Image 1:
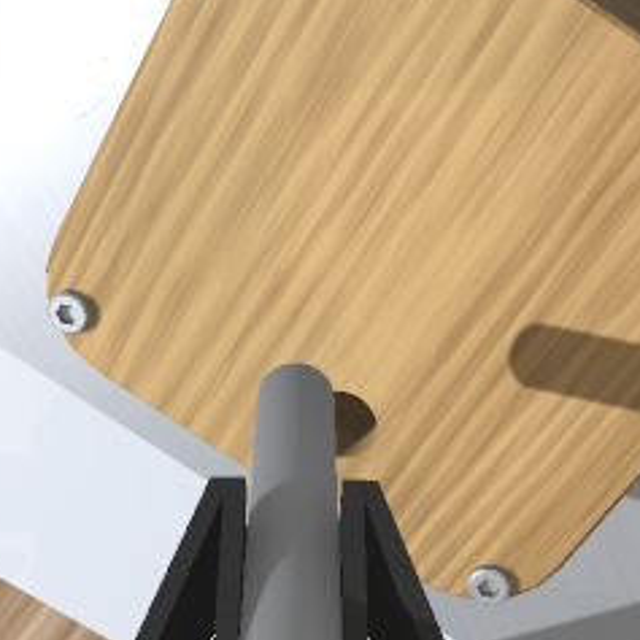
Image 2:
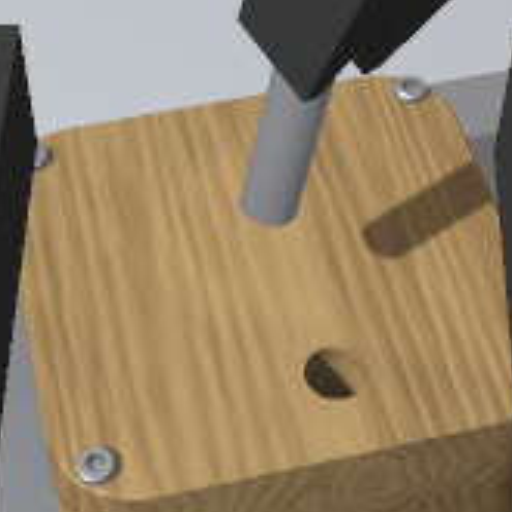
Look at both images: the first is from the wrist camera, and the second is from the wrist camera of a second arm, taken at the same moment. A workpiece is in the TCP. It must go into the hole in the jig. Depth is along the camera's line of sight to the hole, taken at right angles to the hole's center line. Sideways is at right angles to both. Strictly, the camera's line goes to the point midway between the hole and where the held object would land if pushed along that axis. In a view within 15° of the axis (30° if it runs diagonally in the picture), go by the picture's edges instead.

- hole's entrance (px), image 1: (341, 424)
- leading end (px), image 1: (295, 398)
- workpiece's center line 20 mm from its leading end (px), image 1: (293, 501)
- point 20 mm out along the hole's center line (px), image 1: (298, 506)
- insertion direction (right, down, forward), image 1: [0.26, -0.50, 0.83]
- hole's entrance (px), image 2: (335, 372)
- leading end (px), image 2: (268, 206)
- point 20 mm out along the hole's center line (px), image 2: (342, 283)
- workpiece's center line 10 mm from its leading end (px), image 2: (284, 147)
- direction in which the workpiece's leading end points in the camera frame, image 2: [-0.19, 0.76, 0.62]
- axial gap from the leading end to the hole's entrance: 22.8 mm
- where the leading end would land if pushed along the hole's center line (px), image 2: (265, 310)
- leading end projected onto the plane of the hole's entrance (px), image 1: (346, 313)
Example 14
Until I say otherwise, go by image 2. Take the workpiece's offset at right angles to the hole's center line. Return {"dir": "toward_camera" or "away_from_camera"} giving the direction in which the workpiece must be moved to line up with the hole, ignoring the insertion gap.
{"dir": "toward_camera"}
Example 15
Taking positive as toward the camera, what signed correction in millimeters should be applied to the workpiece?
+9.4 mm
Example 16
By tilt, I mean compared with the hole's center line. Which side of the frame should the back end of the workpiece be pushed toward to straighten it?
Left
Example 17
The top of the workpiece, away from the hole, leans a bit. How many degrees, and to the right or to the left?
10° to the right
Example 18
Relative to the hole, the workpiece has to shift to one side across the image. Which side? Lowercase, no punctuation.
right
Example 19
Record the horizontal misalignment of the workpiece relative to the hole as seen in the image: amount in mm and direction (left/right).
9.8 mm left
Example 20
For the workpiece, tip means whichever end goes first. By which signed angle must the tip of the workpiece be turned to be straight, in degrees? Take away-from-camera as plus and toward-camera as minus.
+10°
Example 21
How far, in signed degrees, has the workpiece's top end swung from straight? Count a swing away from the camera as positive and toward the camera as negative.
+10°
